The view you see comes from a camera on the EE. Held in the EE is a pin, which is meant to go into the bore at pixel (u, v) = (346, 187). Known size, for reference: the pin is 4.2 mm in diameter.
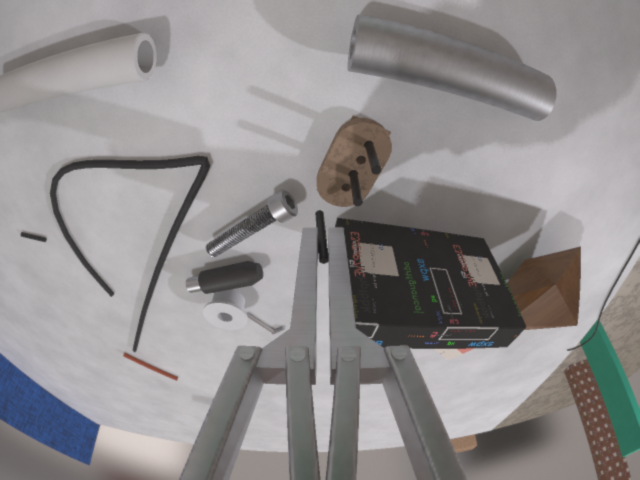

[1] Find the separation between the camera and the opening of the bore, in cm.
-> 15.9 cm
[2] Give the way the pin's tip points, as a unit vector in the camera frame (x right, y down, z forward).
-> [-0.07, -0.68, 0.73]
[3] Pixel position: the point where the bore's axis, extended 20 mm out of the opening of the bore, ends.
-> (348, 211)
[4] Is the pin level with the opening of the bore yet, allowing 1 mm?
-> No
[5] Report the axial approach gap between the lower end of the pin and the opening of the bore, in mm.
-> 12 mm
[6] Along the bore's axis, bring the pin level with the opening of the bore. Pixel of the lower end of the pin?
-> (319, 199)
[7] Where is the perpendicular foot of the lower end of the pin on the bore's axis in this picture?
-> (347, 201)
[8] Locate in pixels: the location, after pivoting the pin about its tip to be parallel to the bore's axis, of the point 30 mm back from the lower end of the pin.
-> (318, 256)
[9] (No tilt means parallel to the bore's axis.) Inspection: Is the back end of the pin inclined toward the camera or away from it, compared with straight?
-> The back end is inclined 2.0° away from the camera.
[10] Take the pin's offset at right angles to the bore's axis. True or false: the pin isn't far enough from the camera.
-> False
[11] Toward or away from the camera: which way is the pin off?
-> Away from the camera
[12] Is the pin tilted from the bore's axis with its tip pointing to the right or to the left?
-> Left
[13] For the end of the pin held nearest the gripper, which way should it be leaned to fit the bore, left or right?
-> left
